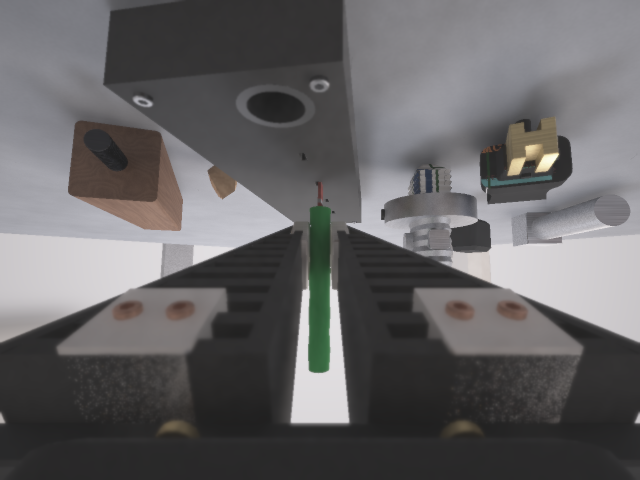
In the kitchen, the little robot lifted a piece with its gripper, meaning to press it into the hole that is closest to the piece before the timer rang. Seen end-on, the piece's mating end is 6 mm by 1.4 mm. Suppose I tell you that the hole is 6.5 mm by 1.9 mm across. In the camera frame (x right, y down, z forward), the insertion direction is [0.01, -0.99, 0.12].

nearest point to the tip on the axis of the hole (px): [317, 185]
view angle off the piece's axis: 73°
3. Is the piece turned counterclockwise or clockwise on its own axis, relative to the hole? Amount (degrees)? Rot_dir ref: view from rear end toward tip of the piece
Hard to tell from this view: probably between 21° clockwise and 14° counterclockwise. I'd look again from closer, or from another side.
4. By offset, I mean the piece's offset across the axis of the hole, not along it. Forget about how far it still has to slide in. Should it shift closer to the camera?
No
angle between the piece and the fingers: 65°
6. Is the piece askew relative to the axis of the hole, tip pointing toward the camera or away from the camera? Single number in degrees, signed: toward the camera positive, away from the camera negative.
0
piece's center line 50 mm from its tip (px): [319, 298]
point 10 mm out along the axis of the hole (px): [317, 205]
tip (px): [320, 184]
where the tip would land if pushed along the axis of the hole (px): [320, 181]
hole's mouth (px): [317, 183]
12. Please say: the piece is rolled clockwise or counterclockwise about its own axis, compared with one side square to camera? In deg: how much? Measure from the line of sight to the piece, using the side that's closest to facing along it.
Can't tell exactly from this view: probably between 2° clockwise and 33° counterclockwise. A closer look or another angle would help.
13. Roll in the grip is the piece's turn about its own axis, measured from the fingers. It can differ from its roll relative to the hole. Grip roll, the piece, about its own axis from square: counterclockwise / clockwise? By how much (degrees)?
Unclear from this view: probably between 17° clockwise and 18° counterclockwise. A closer look or another angle would help.
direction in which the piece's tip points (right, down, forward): [0.01, -0.99, 0.12]
